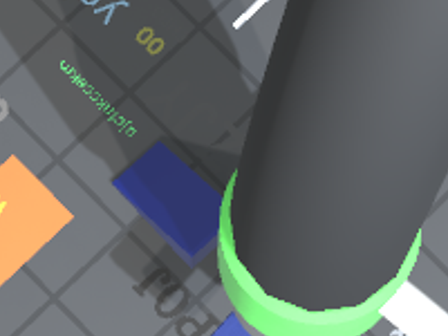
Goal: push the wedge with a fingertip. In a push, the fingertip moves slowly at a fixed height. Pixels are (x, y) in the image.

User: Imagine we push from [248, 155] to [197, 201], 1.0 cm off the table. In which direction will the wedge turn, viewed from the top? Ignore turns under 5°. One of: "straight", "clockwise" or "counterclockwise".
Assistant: straight
